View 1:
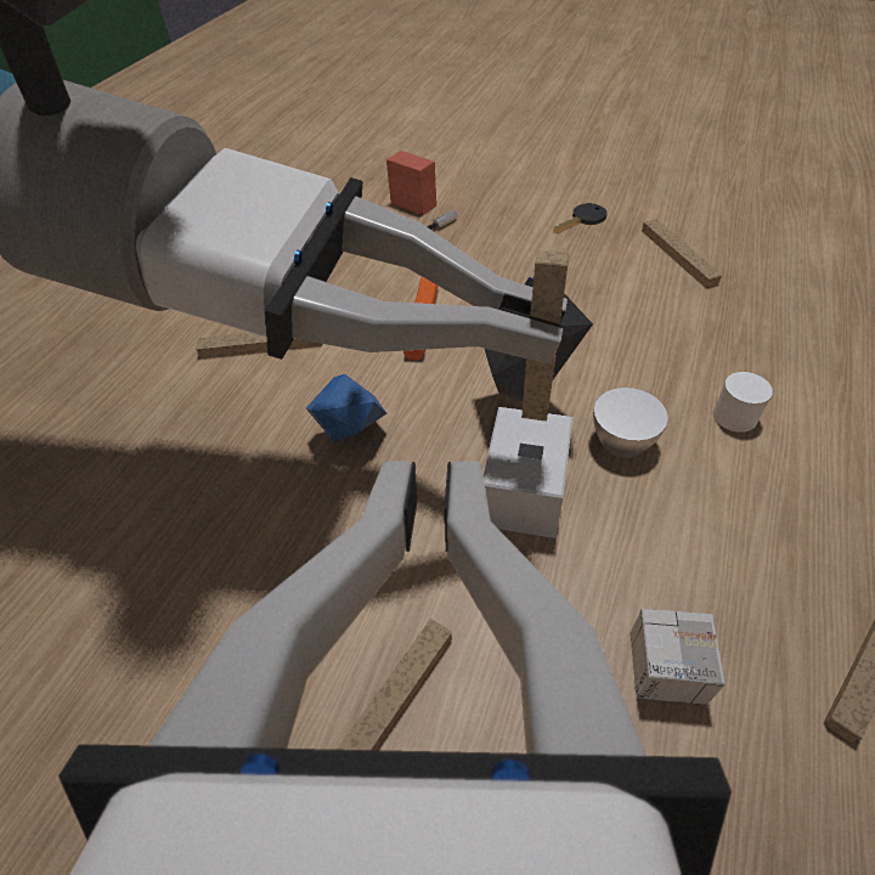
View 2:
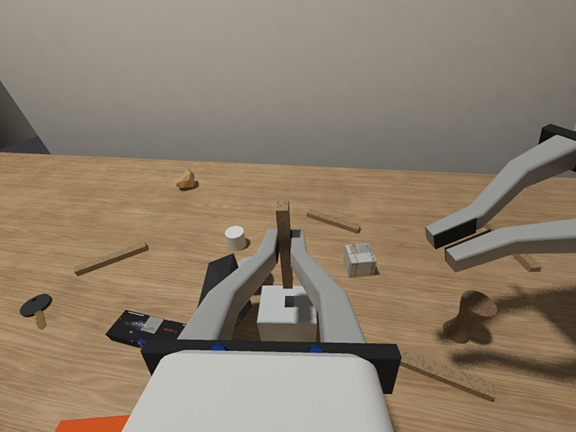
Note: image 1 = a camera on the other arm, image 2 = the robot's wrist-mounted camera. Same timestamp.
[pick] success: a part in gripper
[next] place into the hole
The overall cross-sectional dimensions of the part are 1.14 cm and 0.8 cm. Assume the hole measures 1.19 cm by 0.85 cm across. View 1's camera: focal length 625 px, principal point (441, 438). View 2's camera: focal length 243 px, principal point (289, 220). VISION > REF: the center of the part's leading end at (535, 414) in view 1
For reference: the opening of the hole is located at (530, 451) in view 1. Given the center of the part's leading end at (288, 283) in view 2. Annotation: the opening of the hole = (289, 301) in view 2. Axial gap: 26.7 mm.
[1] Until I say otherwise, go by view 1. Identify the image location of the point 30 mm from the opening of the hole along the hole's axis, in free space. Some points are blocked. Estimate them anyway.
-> (535, 409)

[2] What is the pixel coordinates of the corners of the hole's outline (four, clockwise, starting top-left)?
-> (519, 442), (544, 446), (542, 459), (517, 456)

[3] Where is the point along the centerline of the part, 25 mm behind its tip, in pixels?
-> (539, 374)

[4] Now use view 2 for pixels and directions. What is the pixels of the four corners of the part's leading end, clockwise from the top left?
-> (284, 278), (292, 278), (292, 288), (283, 288)

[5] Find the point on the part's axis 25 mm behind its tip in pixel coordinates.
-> (286, 264)

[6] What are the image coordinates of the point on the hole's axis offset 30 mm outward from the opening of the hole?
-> (288, 281)

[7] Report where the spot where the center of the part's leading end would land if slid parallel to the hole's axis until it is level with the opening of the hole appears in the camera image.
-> (289, 301)

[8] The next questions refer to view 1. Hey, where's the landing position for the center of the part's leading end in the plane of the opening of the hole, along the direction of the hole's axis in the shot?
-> (530, 451)

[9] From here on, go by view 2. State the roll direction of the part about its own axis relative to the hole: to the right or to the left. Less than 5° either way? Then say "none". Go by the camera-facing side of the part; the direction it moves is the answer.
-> none

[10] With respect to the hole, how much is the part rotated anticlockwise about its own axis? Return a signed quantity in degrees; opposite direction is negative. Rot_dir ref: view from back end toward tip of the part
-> 0
